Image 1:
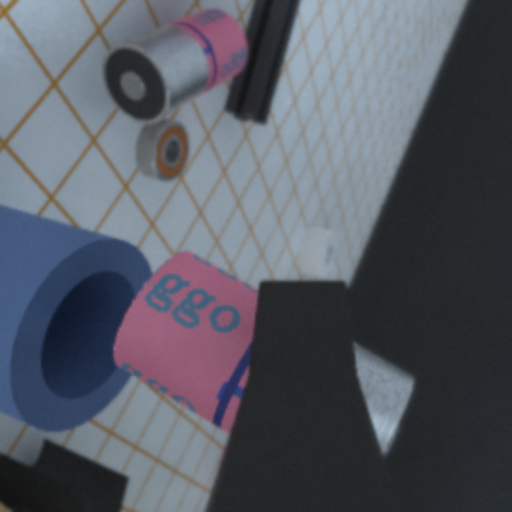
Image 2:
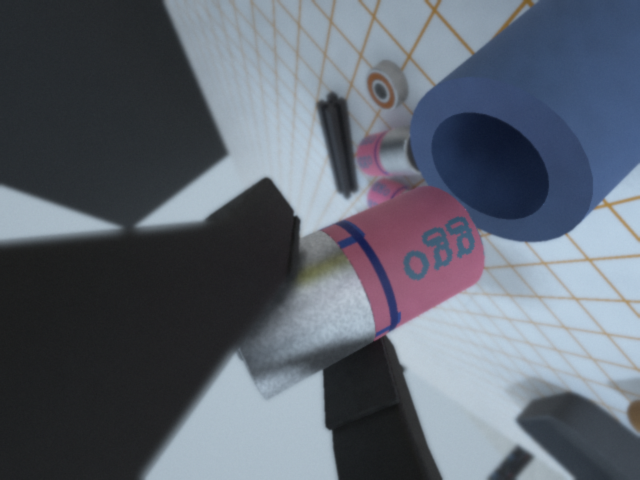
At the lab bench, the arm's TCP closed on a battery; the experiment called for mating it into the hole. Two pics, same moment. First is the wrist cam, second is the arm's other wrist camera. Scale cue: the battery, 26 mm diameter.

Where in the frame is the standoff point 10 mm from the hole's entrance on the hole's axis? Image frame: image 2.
x=450, y=198
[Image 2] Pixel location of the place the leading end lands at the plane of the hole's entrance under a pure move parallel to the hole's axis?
x=479, y=201
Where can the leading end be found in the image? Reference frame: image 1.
x=155, y=307
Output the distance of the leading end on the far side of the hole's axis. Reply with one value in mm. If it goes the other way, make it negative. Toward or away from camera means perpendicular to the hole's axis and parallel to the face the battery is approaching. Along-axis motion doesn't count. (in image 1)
-4
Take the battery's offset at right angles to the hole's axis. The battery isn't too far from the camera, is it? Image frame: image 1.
No, it isn't.
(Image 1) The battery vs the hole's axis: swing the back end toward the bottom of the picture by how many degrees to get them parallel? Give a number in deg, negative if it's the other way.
-11
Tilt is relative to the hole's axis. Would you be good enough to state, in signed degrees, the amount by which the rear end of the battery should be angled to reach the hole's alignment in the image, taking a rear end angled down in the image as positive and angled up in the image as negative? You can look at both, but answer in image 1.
-11°
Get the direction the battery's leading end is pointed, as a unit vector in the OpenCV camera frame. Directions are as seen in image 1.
[-0.87, -0.47, 0.16]
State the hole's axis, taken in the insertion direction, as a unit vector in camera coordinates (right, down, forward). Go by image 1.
[-0.91, -0.24, 0.35]
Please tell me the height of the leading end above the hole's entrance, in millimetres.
14
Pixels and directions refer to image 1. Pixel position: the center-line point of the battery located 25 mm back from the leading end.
x=264, y=371
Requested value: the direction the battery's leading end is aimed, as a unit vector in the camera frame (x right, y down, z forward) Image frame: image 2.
[0.88, -0.39, 0.25]
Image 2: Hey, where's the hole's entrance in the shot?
x=482, y=170
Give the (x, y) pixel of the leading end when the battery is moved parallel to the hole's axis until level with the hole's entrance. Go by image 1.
x=99, y=289
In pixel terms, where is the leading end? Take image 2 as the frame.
x=438, y=238
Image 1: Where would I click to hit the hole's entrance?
x=93, y=334
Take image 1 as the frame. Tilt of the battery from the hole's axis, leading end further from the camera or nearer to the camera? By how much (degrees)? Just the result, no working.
14° nearer
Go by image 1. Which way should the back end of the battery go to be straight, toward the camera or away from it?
Toward the camera, by 14°.
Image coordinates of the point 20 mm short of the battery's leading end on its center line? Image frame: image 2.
x=367, y=273
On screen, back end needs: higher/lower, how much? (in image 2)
Lower, 14°
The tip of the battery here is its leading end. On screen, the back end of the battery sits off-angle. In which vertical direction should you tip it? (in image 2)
Down
